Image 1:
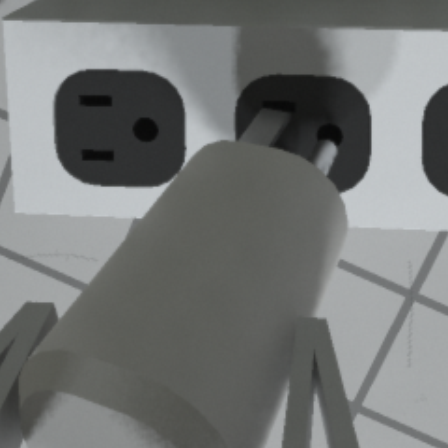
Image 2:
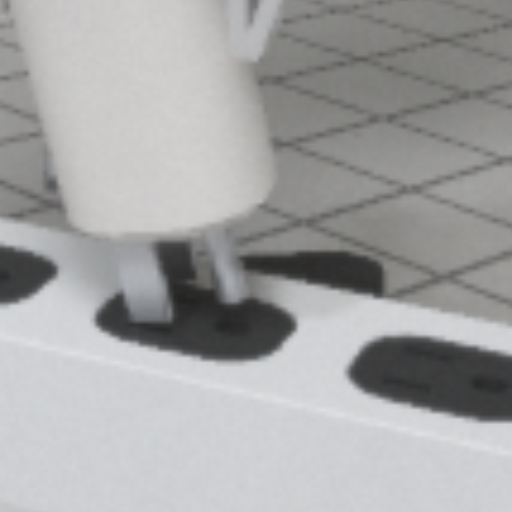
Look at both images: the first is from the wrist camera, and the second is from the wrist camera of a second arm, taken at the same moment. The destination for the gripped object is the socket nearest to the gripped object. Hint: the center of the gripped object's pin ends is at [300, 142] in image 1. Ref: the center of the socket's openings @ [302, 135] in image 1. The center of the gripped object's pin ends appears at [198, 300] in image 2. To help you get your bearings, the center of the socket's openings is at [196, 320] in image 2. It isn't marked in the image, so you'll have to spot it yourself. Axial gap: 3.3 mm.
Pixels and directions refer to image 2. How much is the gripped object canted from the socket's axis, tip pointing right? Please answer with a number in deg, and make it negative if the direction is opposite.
+17
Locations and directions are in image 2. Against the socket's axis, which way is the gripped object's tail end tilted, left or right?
Left
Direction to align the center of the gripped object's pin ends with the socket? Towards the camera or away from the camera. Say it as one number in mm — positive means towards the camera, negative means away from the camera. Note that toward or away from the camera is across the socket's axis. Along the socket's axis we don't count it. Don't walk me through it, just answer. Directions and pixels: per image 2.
0
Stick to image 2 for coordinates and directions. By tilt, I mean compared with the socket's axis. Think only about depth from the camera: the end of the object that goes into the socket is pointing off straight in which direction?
Away from the camera
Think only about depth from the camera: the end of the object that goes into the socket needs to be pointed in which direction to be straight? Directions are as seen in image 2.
Toward the camera
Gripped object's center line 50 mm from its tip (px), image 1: [171, 361]
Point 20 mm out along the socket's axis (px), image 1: [290, 187]
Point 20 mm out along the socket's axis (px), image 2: [207, 199]
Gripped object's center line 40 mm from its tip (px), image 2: [139, 63]
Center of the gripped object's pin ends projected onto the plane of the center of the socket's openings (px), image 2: [196, 319]
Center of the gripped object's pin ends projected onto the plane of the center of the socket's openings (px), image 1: [302, 135]
